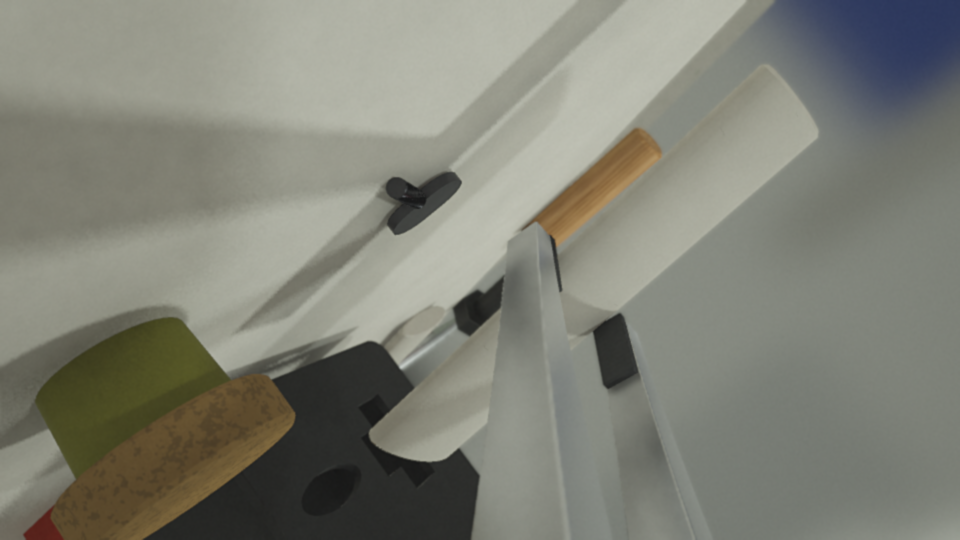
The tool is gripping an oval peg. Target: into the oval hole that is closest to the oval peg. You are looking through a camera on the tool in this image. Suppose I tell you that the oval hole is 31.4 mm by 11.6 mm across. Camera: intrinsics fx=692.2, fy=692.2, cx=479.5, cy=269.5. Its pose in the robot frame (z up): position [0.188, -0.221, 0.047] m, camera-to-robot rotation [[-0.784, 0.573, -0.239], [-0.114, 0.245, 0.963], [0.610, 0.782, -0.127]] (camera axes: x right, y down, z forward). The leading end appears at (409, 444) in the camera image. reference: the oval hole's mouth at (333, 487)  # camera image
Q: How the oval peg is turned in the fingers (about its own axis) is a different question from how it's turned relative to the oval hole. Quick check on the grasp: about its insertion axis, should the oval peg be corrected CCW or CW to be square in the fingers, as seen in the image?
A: CW
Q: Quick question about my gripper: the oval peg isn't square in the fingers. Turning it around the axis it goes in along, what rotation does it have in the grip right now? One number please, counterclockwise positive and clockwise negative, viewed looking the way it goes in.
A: 26°
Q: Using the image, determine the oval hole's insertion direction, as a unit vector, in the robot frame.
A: [0.85, 0.52, 0.00]
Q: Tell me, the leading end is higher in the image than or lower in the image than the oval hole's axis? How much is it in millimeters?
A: Lower, 3.7 mm
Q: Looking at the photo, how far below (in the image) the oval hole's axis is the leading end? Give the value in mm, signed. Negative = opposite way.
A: 3.7
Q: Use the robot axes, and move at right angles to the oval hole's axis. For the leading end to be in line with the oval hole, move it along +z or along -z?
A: -z
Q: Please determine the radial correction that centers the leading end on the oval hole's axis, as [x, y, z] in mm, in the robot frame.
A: [-1.1, 1.9, -3.7]
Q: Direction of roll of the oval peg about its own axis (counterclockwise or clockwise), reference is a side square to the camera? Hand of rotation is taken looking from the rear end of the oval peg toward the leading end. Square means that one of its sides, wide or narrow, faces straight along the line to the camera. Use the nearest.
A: Clockwise
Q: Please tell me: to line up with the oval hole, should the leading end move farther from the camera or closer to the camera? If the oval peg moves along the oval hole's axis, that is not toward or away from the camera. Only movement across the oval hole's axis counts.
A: Farther
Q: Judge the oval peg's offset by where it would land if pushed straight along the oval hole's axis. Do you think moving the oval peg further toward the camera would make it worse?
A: Yes
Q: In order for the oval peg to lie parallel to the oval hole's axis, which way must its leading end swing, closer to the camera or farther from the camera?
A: Closer
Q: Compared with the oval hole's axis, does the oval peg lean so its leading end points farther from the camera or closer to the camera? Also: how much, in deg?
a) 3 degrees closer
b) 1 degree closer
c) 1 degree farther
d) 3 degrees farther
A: d
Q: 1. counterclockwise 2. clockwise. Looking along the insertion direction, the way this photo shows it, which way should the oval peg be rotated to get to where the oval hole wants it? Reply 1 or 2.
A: 1
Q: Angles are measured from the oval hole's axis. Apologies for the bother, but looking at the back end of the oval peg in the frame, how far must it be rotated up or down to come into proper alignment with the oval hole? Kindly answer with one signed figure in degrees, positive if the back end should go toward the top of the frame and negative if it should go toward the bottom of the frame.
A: -4°
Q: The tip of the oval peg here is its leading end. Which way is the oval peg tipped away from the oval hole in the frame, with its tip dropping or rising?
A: dropping
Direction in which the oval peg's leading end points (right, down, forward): [-0.67, 0.66, 0.33]
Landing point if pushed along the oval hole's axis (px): (336, 501)
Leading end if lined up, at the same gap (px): (405, 431)
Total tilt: 4 degrees
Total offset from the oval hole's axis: 4.3 mm
